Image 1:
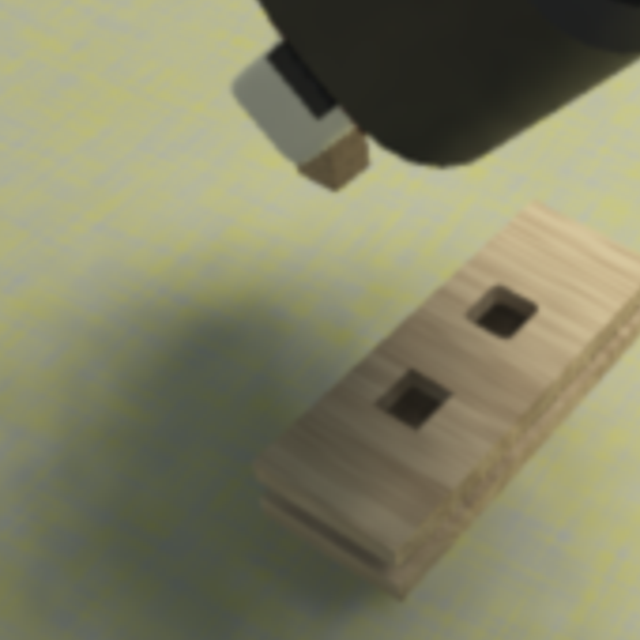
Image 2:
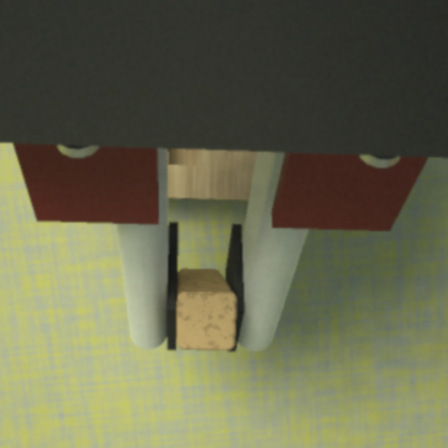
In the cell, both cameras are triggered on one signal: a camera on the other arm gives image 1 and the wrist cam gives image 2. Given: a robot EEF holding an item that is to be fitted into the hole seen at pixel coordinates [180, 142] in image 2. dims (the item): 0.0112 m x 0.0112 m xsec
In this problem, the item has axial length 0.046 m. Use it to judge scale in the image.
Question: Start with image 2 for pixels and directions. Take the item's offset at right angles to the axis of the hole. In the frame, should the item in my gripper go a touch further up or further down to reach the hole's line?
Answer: up

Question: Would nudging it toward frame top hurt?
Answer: No

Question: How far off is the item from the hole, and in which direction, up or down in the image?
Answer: 38.5 mm down

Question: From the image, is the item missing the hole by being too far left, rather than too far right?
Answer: No

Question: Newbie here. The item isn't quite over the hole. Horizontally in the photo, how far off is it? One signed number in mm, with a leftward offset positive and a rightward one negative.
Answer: -4.2 mm
